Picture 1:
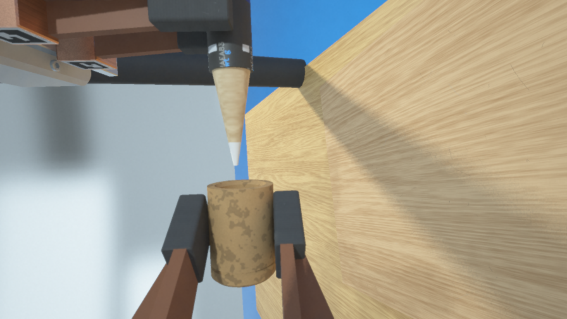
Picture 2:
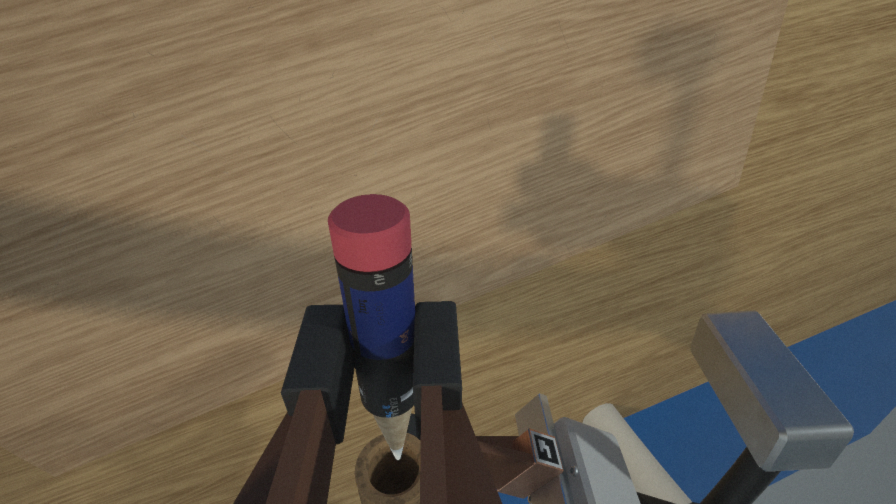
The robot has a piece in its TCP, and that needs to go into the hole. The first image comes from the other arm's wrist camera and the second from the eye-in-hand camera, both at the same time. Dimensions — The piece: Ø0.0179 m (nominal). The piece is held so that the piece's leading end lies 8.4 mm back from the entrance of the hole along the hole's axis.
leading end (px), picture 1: (235,165)
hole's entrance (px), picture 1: (240,184)
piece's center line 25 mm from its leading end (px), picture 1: (233,104)
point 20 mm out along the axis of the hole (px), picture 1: (238,137)
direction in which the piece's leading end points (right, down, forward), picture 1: [0.03, 1.00, 0.08]
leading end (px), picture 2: (398,457)
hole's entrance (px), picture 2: (393,466)
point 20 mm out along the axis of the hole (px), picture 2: (388,436)
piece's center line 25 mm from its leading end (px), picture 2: (393,416)
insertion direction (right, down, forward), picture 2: [0.00, 0.80, 0.60]
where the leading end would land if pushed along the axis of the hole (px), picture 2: (399,469)
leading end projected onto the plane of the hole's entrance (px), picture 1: (236,185)

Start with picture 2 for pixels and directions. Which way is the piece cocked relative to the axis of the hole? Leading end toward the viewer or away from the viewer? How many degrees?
1° away

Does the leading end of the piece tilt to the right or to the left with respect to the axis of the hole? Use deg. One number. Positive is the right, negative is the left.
0

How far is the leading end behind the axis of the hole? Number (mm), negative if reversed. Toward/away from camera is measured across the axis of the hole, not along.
-1.8

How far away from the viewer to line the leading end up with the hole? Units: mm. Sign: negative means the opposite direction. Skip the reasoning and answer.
1.8

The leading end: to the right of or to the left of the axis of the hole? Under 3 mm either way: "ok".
ok

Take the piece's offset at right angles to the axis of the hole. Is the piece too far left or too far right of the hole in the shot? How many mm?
Right, 2.1 mm
